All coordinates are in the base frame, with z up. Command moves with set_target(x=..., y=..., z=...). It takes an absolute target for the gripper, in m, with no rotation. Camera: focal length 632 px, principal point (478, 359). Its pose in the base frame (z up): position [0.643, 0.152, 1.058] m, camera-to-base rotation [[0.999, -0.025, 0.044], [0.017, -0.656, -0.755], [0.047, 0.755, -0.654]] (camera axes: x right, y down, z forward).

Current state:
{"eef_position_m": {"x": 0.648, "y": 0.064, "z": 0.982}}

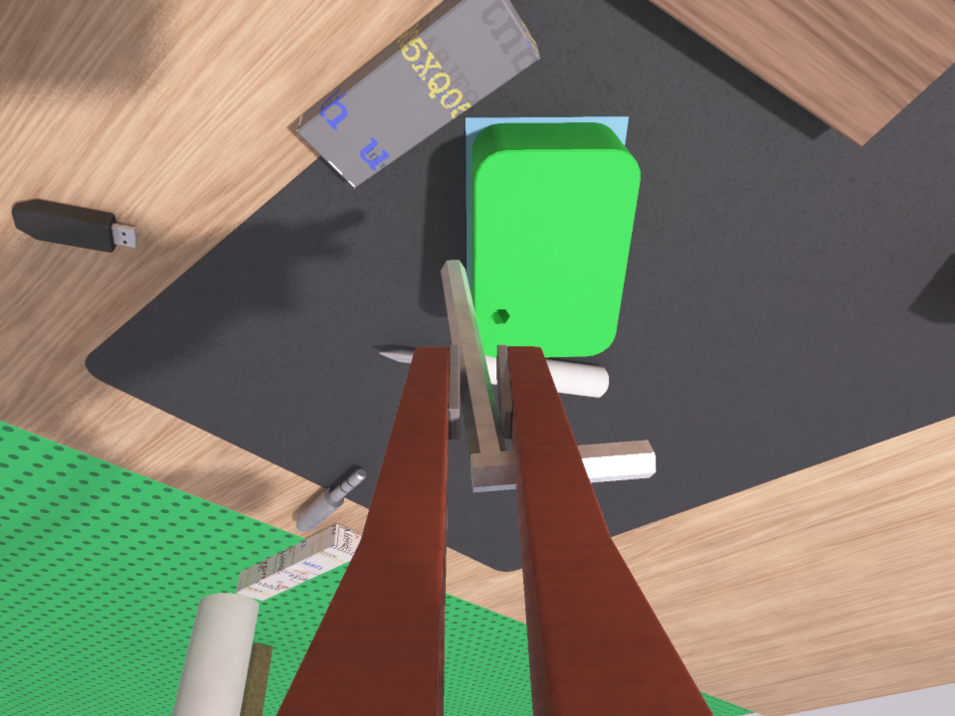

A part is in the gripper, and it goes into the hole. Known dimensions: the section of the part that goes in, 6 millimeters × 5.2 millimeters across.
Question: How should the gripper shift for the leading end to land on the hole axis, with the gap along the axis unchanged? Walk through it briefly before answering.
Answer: Now at {"x": 0.648, "y": 0.064, "z": 0.982}
Move by {"x": 0.015, "y": -0.032, "z": 0.008}
x: 0.648 + 0.015 = 0.663
y: 0.064 - 0.032 = 0.032
z: 0.982 + 0.008 = 0.990
=> set_target(x=0.663, y=0.032, z=0.990)
